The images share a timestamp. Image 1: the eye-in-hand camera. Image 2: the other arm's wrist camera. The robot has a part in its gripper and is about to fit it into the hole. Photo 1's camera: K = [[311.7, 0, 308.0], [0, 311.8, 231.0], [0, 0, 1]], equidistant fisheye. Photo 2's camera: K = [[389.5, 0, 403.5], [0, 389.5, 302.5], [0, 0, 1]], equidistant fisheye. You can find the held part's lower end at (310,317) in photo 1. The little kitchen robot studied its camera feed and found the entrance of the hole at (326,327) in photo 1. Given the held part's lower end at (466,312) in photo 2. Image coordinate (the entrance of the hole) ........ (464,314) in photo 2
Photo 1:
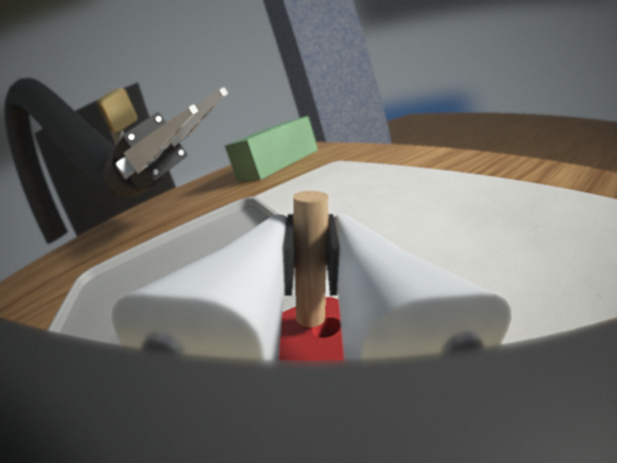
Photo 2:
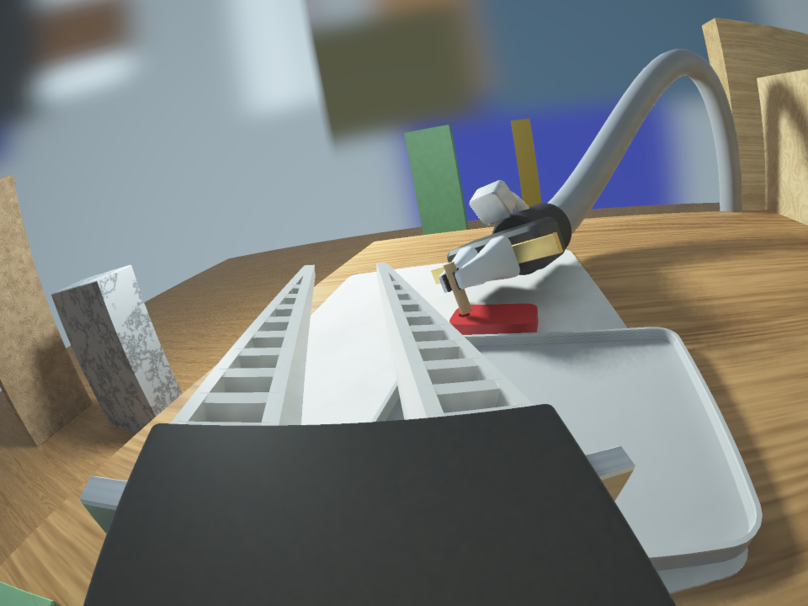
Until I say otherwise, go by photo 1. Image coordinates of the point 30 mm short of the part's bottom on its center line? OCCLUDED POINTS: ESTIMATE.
(310,230)
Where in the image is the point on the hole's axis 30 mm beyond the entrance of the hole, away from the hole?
(298,245)
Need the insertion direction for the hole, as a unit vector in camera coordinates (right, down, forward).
[0.28, 0.87, 0.40]
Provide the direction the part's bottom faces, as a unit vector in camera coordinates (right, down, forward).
[0.00, 0.90, 0.43]
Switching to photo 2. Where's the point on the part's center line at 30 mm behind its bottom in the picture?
(452,275)
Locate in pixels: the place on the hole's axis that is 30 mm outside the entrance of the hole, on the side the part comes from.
(459,278)
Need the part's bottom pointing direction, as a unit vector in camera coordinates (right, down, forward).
[0.37, 0.92, 0.13]
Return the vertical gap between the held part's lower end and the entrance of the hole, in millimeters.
3.6 mm
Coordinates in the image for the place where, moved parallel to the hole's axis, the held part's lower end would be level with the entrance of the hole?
(467,316)
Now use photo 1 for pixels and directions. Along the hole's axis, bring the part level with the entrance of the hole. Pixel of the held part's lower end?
(313,325)
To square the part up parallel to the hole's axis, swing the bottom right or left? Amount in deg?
Right, 16 degrees
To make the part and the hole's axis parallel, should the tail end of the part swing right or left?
Left
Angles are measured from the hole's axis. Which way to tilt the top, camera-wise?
Away from the camera.
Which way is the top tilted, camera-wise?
Toward the camera.
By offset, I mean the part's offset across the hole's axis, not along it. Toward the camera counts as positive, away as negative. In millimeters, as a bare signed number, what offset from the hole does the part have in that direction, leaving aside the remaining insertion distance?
-3.0
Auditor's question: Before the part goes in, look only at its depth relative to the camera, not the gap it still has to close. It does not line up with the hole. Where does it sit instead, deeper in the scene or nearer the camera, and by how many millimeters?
Deeper in the scene, 3.0 mm
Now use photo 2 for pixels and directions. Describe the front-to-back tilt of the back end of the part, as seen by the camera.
Leaning away from the camera
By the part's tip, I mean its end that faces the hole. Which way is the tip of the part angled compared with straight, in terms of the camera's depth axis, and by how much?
Toward the camera, 11°
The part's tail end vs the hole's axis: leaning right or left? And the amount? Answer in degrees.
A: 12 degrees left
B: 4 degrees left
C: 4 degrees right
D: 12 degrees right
A
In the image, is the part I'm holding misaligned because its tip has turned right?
Yes
